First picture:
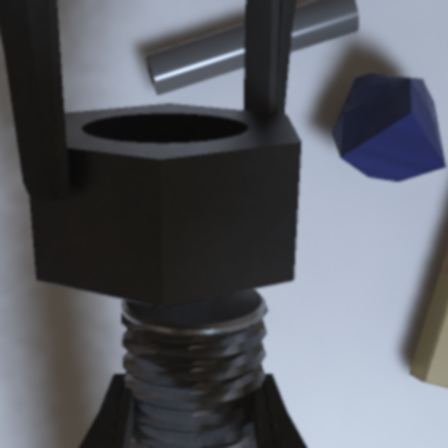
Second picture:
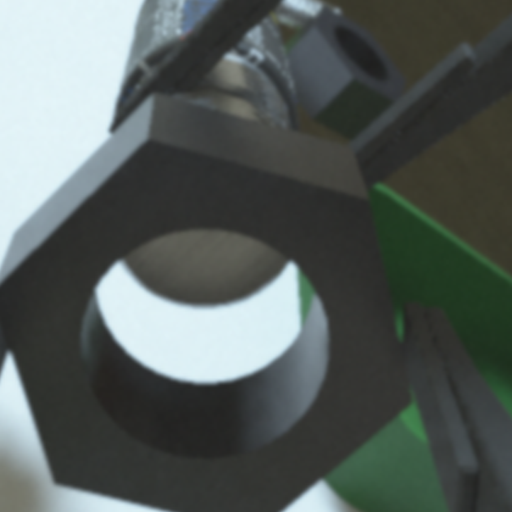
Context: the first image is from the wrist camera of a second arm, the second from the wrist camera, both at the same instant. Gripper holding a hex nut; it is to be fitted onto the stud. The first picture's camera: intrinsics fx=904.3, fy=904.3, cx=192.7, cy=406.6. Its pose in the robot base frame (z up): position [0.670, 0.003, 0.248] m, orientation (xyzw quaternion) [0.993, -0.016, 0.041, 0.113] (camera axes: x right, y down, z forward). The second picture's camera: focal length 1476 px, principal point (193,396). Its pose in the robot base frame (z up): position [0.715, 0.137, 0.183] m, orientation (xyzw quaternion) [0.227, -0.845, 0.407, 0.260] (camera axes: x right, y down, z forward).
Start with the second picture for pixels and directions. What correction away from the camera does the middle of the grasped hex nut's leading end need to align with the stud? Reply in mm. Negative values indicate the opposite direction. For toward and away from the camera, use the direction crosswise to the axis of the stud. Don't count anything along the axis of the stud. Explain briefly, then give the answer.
The second picture: leading end at (205,280), stud at (204,218)
The first picture: leading end at (167,258), stud at (193,298)
Let g be the gap along the axis, d the offset away from the second picture's camera, and s the offset to the right in the second picture
s ≈ 0.2 mm
In the second picture it looks 7.1 mm out along the axis: 0.29 g + 0.96 d = 7.1
In the first picture it looks 6.4 mm out along the axis: 0.94 g + 0.25 d - 0.25 s = 6.4
Solving: g = 5.3 mm, d = 5.8 mm
Answer: -5.8

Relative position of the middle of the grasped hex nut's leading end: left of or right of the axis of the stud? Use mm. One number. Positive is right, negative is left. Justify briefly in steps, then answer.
Leading end at (205,280), stud at (204,218)
Gap along the axis ≈ 5.3 mm
Pushed straight on, it lands at (205,265)
Its miss has a component of 1.9 px right
Scale that way ≈ 8.62 px/mm
Offset = 1.9 / 8.62 = 0.2 mm
Answer: 0.2
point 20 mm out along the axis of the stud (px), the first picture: (193,171)
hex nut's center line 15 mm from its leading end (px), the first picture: (165,163)
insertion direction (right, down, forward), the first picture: [0.00, 0.89, 0.46]
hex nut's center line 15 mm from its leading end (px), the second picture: (205,328)
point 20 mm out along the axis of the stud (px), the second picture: (203,275)
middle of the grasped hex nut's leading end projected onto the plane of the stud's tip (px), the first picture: (167,290)

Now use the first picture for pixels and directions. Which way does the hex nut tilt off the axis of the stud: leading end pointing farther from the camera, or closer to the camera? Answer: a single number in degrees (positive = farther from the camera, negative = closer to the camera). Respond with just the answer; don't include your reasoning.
0

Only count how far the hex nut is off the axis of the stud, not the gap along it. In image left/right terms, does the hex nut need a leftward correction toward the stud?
No
